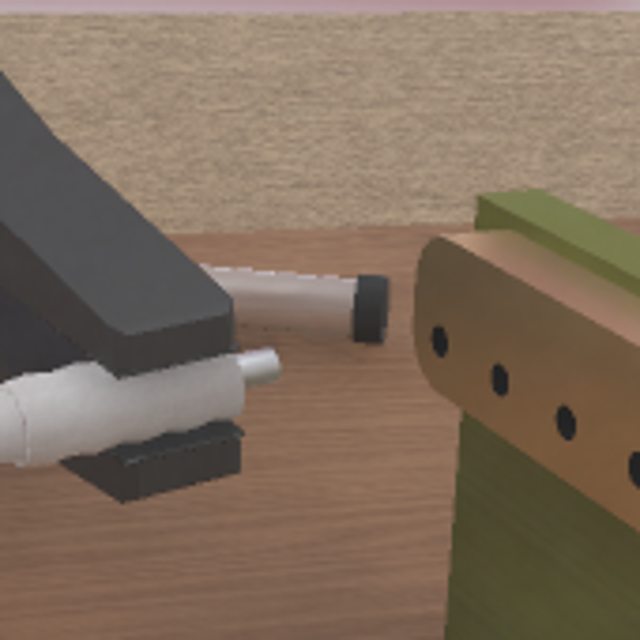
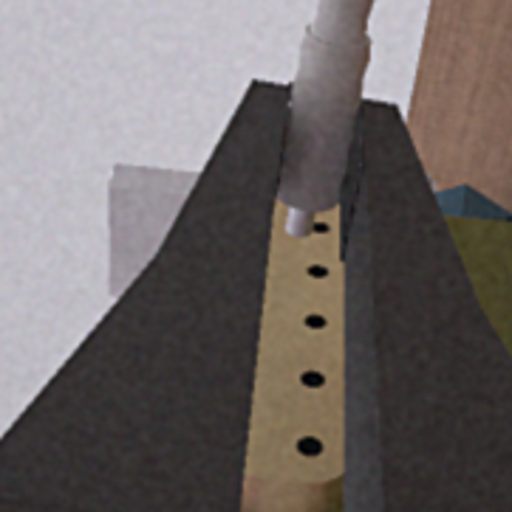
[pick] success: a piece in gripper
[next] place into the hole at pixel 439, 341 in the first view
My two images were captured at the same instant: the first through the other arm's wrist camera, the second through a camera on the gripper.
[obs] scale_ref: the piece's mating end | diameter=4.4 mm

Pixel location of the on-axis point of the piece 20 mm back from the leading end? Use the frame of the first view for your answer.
[129, 398]

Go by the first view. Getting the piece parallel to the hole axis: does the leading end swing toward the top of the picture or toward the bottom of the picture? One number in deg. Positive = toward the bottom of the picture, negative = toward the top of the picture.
4.6

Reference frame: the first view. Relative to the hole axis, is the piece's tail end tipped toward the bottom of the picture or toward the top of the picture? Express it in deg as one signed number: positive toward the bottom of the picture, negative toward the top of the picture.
4.6

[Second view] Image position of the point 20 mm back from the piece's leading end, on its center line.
[320, 123]

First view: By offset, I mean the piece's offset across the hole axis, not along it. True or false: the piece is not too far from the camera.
True

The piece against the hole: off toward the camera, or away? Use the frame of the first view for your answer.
toward the camera

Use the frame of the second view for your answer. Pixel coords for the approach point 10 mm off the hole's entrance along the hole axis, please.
[316, 400]

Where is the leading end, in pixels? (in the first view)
[272, 364]

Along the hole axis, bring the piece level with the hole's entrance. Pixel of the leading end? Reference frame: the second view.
[279, 385]

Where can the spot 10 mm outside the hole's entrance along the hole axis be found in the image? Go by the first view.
[378, 350]

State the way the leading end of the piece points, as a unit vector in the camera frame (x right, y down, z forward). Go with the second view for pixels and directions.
[-0.19, 0.91, 0.36]

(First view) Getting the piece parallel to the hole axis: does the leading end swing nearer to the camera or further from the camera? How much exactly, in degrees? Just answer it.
1.2° nearer

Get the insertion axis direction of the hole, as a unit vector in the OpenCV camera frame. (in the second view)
[-0.12, 0.90, 0.41]

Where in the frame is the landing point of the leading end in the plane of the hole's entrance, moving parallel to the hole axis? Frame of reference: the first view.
[493, 332]

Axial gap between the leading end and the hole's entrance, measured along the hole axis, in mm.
33 mm

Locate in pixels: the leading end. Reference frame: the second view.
[298, 230]

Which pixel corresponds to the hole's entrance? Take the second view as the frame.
[309, 446]

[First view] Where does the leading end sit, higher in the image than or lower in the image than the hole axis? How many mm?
0 mm

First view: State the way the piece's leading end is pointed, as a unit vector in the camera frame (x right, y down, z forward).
[0.85, -0.25, 0.46]
